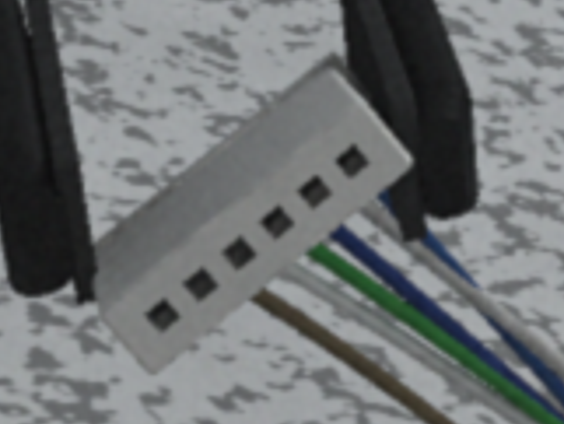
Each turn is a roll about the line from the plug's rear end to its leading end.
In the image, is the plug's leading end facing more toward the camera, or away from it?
Toward
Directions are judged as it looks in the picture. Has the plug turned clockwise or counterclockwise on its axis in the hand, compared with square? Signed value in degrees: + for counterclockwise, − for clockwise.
+29.8
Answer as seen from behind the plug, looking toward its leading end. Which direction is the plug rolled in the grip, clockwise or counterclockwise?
Clockwise
